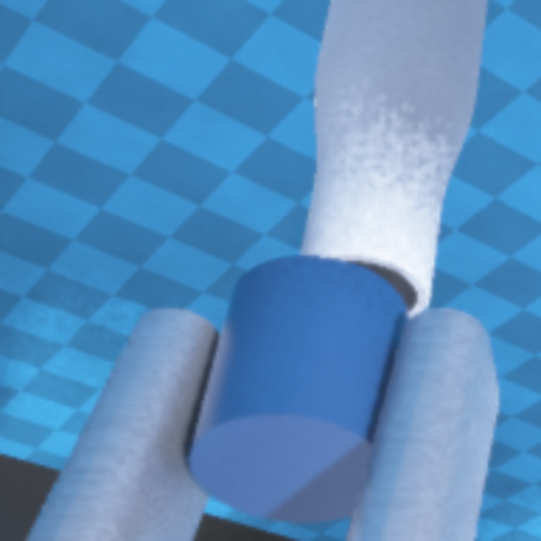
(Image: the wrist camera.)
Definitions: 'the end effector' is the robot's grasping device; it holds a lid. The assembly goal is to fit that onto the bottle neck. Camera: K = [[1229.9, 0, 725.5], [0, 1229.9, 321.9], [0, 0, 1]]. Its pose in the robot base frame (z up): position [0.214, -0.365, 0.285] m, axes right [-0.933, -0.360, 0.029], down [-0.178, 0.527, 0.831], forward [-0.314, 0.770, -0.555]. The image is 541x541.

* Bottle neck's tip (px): (363, 292)
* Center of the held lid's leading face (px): (321, 312)
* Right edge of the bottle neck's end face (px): (428, 303)
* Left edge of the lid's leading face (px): (230, 298)
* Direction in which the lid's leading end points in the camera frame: [-0.07, -0.75, 0.65]
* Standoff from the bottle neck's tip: 3.5 mm
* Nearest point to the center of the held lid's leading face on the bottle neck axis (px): (359, 317)
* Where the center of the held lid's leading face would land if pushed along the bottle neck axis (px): (325, 287)

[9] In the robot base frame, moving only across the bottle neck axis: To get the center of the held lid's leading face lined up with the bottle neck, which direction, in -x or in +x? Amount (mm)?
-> -x, 4.1 mm

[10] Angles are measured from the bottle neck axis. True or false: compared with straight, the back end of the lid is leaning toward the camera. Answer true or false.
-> true

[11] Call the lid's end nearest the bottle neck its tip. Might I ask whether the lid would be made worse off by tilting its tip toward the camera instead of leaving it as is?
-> No

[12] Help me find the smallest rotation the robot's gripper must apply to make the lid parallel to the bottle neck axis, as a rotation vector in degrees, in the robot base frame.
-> [-8, 0, 0]

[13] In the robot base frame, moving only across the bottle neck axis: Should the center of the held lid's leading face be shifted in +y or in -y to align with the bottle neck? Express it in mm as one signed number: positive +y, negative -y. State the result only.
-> -0.4

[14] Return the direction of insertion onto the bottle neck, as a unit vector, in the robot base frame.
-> [0.00, 0.00, -1.00]

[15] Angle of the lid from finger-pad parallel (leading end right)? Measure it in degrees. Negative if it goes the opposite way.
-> -4

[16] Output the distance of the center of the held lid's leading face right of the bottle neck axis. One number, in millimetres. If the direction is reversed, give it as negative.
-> -4.1

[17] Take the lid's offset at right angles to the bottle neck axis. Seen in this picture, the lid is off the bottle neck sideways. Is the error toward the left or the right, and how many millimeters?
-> Toward the left, 4.1 mm
